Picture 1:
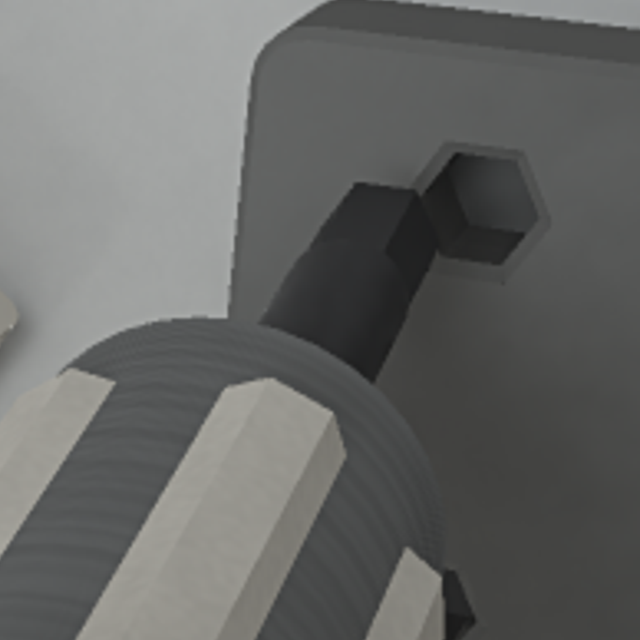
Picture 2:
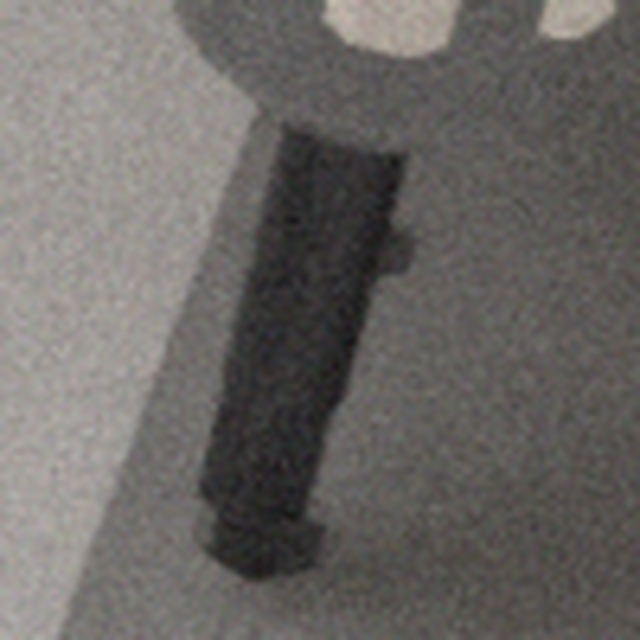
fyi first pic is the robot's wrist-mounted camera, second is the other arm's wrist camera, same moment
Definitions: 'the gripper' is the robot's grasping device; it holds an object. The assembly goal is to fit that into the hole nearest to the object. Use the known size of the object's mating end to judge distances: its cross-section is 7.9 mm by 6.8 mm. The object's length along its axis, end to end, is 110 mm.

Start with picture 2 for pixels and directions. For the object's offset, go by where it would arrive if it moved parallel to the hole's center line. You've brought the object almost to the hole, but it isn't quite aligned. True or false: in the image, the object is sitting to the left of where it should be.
True
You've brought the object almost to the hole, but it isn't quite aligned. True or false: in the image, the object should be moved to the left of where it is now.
False
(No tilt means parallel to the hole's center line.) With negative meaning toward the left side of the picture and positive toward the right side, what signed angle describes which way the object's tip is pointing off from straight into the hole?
-9°
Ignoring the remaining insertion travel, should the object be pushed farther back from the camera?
Yes.
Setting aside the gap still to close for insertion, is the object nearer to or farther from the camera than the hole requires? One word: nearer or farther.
nearer
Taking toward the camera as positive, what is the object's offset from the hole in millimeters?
4.4 mm
